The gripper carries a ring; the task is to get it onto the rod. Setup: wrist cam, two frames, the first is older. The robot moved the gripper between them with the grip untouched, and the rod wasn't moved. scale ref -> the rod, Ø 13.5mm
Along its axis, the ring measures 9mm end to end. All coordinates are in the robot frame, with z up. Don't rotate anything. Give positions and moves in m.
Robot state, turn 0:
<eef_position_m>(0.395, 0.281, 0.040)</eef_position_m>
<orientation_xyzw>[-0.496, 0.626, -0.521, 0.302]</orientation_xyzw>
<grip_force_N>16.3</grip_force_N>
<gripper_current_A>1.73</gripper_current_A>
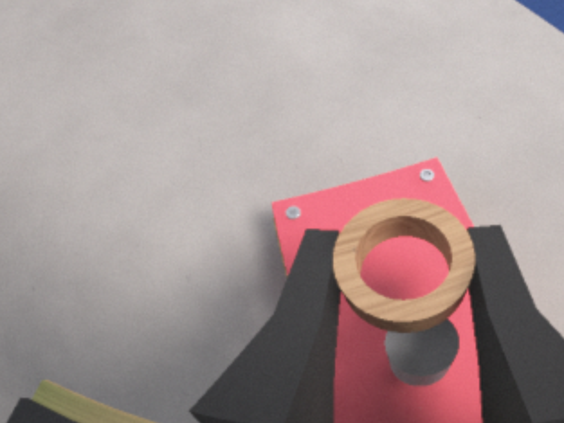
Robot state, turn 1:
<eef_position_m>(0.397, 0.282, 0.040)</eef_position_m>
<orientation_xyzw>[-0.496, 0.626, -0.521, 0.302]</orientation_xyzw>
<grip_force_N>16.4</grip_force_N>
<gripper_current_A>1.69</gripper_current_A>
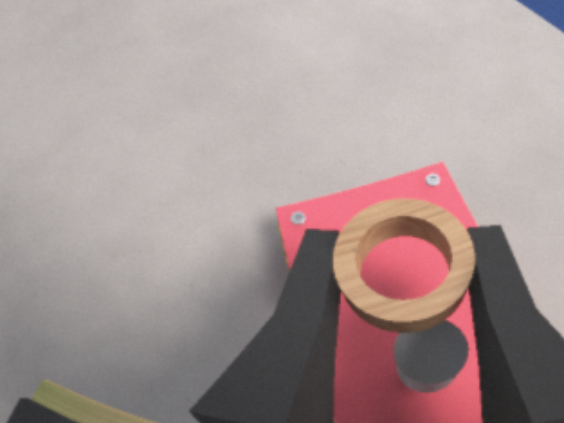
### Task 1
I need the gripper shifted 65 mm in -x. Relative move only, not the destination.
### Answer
(-0.065, 0.000, 0.000)
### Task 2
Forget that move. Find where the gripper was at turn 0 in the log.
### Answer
(0.395, 0.281, 0.040)
